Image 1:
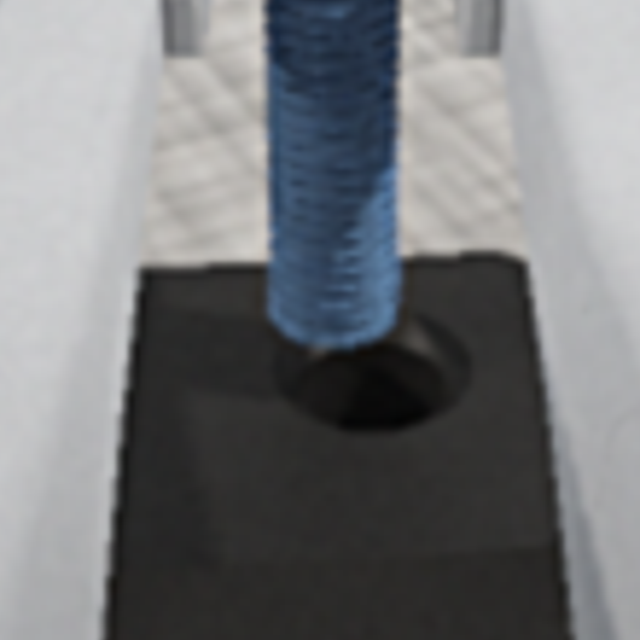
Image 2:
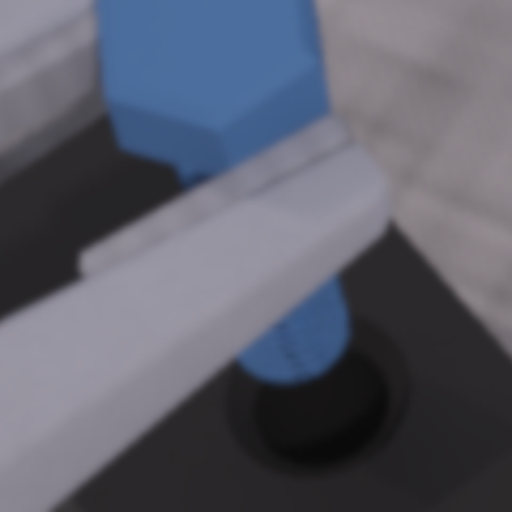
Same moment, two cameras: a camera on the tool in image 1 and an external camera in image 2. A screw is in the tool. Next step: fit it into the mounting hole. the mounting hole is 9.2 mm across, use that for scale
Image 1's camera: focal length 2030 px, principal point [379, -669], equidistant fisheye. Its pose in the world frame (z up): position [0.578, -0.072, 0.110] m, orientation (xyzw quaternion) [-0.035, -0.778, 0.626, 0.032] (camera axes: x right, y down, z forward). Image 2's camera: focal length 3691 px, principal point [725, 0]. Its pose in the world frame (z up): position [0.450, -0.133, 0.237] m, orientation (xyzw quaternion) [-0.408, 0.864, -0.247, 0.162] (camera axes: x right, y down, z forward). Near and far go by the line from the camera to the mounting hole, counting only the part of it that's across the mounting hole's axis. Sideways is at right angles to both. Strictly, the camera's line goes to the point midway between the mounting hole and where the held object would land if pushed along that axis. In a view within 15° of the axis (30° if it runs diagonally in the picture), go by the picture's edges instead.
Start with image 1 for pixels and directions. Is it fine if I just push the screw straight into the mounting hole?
Not yet. Swing the screw's back end 2° toward the viewer, pivoting on its lower end. Move the screw 2.4 mm to the right. Then guide it straight in.
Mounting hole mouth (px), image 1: [372, 367]
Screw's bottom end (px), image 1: [334, 311]
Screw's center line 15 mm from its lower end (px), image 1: [332, 111]
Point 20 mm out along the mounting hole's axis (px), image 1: [373, 113]
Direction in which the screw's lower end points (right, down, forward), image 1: [0.00, 0.99, 0.17]
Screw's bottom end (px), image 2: [290, 333]
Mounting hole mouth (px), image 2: [317, 393]
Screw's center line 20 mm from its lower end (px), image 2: [245, 168]
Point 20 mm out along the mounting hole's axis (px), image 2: [263, 241]
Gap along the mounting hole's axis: 4.6 mm
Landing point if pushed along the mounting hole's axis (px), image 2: [302, 366]
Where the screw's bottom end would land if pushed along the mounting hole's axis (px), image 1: [334, 366]
